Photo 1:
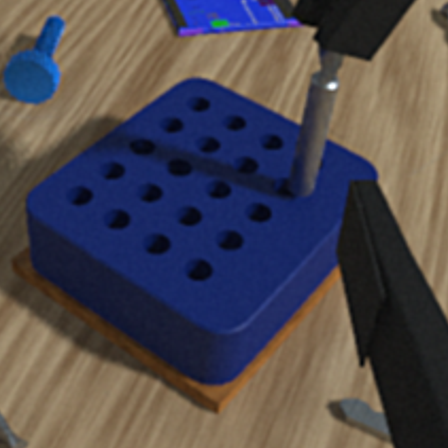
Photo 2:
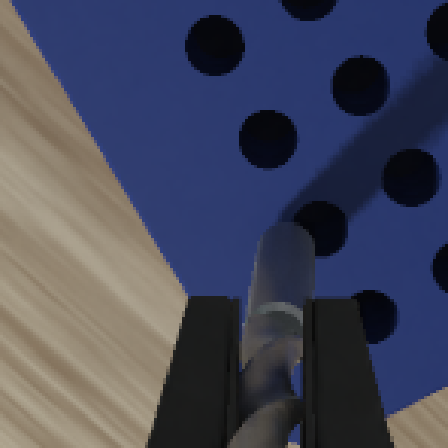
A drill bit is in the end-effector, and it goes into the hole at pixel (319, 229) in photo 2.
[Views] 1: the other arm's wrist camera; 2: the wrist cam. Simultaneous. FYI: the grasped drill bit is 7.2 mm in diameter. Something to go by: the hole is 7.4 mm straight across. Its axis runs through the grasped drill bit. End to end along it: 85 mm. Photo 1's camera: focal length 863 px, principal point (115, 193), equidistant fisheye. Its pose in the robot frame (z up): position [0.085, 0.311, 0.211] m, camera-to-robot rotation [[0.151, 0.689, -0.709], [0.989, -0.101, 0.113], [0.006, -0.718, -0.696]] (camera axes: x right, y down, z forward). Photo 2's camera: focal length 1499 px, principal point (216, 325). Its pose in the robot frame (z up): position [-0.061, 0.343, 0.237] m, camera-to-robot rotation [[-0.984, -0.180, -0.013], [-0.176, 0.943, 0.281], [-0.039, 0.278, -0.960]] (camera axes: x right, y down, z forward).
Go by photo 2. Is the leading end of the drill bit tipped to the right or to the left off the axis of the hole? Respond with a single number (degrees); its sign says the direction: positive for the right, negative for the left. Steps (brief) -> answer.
Leading end at (286, 249)
50 mm back along its center line: (274, 374)
If it were straight, that would be at (289, 371)
The difference has a component of 15.1 px to the left
At about 10.63 px/mm, that's 15.1 / 10.63 = 1.4 mm
Its rear end leans asin(1.4 / 50) = 2° that way, so its leading end points to the right
Answer: 2

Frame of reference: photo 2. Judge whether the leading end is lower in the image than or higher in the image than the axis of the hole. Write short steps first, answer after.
Leading end at (286, 249), hole at (319, 229)
Gap along the axis ≈ 2.4 mm
Pushed straight in, it lands at (286, 244)
Its miss has a component of 15.3 px toward the bottom of the picture
Scale that way ≈ 7.71 px/mm
Offset = 15.3 / 7.71 = 2.0 mm
Answer: Lower

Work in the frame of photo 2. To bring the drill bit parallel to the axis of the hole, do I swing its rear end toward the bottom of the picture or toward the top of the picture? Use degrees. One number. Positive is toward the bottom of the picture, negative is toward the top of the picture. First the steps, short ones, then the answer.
Leading end at (286, 249)
50 mm back along its center line: (274, 374)
If it were straight, that would be at (289, 371)
The difference has a component of 2.8 px toward the bottom of the picture
At about 10.17 px/mm, that's 2.8 / 10.17 = 0.3 mm
Its rear end leans asin(0.3 / 50) = 0° that way
Answer: 0
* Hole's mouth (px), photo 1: (285, 186)
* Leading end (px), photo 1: (299, 188)
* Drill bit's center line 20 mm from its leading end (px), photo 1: (312, 133)
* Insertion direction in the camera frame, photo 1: [-0.01, 0.72, 0.70]
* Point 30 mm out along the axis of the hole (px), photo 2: (327, 290)
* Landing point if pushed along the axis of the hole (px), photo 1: (298, 195)

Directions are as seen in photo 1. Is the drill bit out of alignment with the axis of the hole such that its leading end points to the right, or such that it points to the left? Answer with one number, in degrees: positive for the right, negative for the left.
-1
